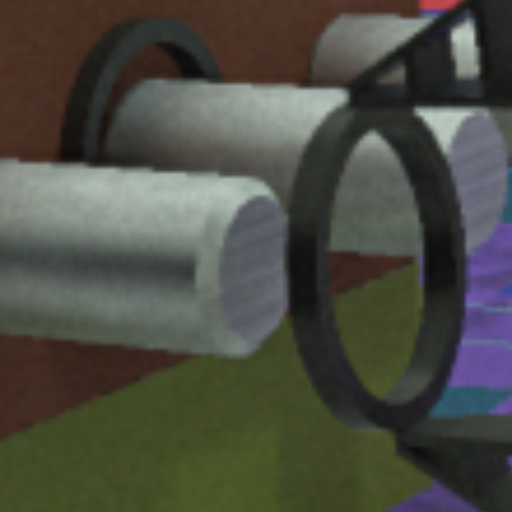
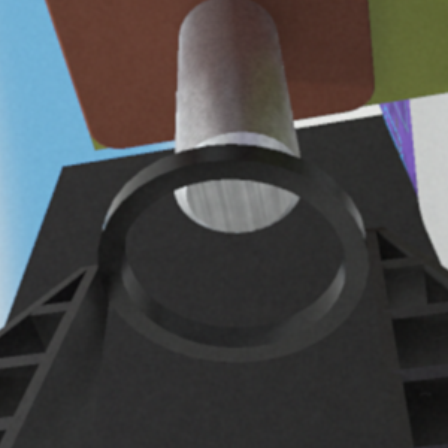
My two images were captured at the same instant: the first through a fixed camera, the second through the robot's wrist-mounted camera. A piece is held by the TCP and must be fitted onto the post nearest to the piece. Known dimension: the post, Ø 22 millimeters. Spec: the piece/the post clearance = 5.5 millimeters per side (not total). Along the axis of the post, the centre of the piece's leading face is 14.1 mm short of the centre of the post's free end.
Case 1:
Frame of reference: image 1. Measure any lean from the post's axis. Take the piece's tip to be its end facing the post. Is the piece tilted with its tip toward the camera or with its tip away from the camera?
It's tilted 2° with its tip toward the camera.
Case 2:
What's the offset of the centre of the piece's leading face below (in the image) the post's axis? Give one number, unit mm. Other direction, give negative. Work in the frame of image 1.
-1.5
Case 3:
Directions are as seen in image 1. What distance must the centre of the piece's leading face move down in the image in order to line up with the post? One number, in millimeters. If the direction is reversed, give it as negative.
+1.5
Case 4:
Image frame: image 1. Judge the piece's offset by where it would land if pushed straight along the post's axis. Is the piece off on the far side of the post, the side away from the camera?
Yes
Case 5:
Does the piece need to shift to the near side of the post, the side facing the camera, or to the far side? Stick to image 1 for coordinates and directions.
near
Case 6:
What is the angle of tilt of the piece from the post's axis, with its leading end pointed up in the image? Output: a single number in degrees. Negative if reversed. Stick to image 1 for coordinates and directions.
-5
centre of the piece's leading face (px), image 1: [362, 265]
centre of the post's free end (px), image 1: [257, 268]
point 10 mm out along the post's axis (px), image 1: [329, 274]
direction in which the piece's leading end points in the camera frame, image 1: [-0.82, 0.07, 0.57]
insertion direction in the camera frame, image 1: [-0.80, -0.02, 0.60]
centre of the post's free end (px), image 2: [239, 192]
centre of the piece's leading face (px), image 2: [234, 250]
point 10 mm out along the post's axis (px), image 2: [242, 234]
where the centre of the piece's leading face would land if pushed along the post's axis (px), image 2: [231, 189]
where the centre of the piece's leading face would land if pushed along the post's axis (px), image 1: [261, 256]
